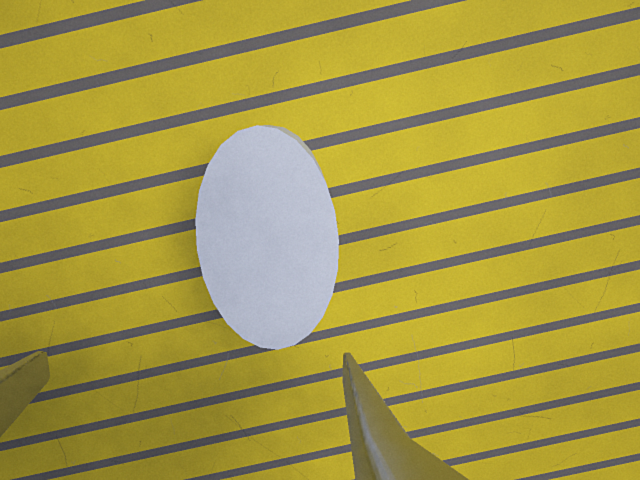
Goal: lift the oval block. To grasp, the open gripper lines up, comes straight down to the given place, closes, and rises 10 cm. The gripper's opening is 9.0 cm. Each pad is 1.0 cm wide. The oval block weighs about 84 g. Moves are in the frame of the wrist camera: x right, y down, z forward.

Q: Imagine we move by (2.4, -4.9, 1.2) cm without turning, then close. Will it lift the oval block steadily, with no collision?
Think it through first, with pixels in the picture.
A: Open fingertips: (143, 207) and (411, 212)
Their height above the table: 2.0 cm
Way in: clear.
The fingers overlap it by 2.4 cm from their tips.
Width at the pads: 4.0 cm
Once gripped, the pads press on it head-on.
Weight: about 84 g
Center of mass: (273, 227), 0.6 cm horizontally from the middle of where it's gripped
The pads can hold that.
Answer: Yes

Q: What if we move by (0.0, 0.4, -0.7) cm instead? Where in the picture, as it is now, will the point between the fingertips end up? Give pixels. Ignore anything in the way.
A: (191, 385)

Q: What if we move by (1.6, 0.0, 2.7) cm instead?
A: (261, 344)

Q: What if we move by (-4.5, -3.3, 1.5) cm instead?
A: (79, 257)

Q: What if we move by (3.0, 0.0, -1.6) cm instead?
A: (290, 381)

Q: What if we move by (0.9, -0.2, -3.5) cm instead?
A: (192, 400)
